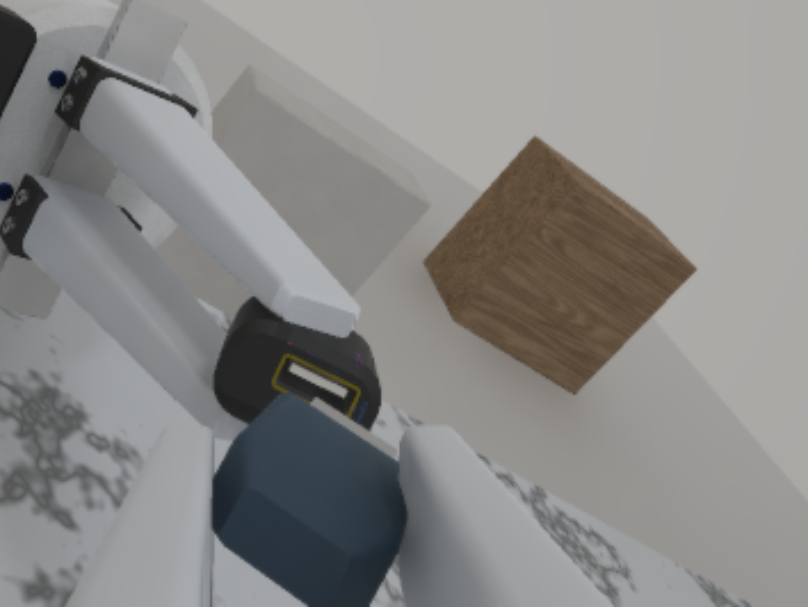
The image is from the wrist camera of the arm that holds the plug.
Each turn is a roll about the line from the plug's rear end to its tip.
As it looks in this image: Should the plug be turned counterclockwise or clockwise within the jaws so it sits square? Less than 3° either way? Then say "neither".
counterclockwise
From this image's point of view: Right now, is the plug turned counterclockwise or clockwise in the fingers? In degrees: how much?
clockwise, 29°
